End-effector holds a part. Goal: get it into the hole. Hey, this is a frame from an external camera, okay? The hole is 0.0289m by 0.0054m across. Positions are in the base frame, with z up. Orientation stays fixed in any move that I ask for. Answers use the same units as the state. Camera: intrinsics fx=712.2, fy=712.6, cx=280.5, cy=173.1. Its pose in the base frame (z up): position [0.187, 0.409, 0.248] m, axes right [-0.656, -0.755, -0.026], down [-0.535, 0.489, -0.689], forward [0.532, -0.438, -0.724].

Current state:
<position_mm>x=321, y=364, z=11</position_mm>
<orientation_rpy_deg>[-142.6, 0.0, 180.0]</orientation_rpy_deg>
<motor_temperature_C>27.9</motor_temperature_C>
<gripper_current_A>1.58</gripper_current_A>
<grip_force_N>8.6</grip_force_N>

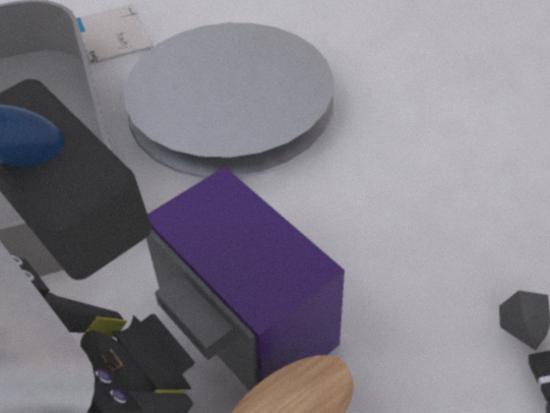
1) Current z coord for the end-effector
11 mm
